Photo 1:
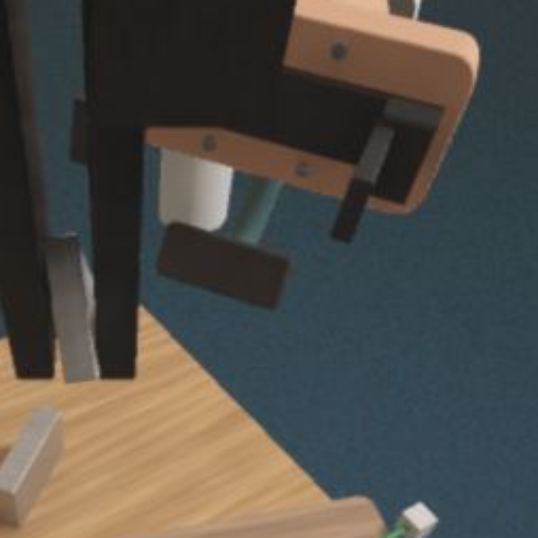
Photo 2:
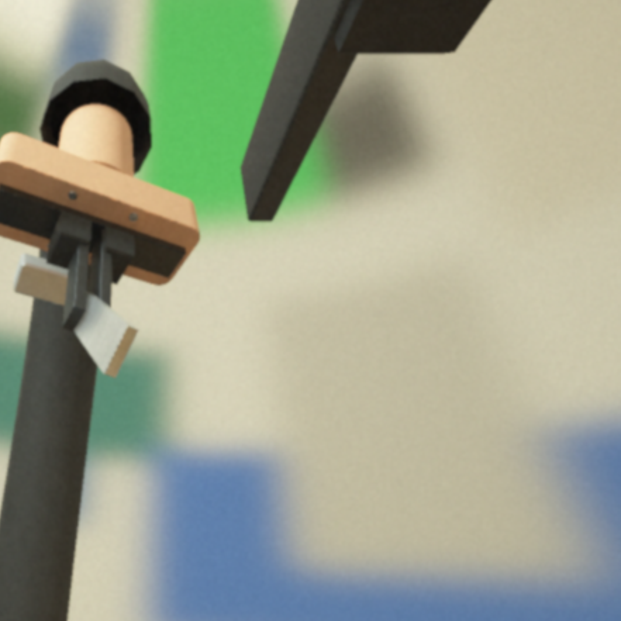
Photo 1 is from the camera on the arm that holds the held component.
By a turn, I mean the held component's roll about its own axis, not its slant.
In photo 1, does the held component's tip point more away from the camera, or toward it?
Away
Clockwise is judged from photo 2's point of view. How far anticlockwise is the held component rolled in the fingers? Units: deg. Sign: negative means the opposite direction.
-8
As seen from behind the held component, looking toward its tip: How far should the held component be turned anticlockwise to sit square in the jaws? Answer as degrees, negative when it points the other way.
-8
